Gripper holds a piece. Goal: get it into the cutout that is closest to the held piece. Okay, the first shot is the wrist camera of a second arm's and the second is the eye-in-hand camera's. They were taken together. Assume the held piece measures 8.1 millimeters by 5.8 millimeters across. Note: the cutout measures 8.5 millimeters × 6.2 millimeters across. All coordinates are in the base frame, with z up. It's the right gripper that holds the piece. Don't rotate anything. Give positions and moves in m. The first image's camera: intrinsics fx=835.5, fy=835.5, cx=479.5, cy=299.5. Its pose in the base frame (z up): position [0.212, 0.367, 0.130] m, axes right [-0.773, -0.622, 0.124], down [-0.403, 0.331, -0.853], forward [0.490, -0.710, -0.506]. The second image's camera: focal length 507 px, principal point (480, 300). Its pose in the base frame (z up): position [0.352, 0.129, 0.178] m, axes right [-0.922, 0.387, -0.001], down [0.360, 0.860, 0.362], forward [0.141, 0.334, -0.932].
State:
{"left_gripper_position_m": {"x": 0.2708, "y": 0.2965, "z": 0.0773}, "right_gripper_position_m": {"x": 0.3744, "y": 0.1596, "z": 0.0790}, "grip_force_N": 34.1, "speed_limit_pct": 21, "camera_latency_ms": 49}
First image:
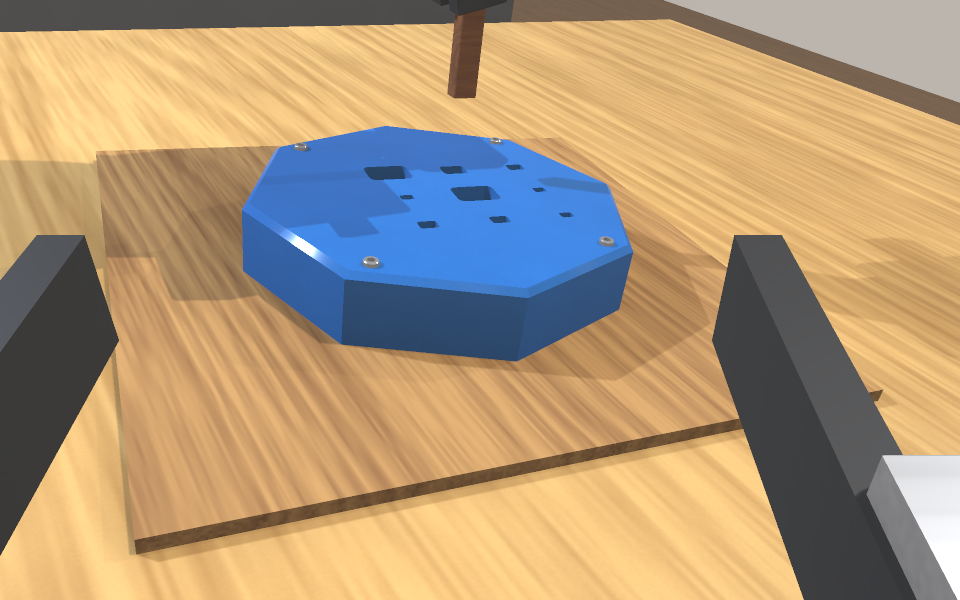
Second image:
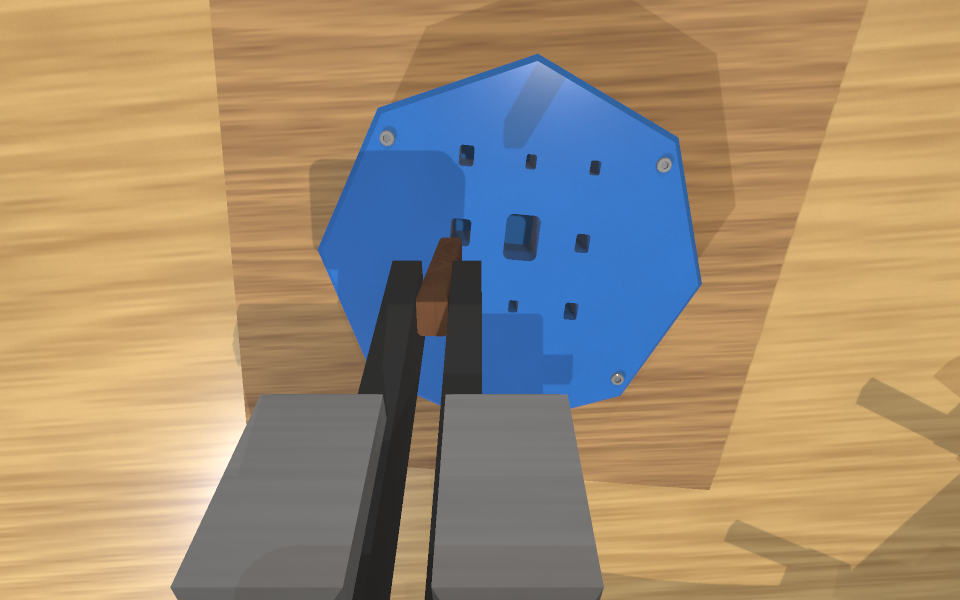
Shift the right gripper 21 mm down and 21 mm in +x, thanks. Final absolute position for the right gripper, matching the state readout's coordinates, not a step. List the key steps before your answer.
Now at {"x": 0.3744, "y": 0.1596, "z": 0.0790}
Move by {"x": 0.0210, "y": 0.0000, "z": -0.0210}
x: 0.3744 + 0.0210 = 0.3954
y: 0.1596 + 0.0000 = 0.1596
z: 0.0790 - 0.0210 = 0.0580
=> {"x": 0.3954, "y": 0.1596, "z": 0.0580}
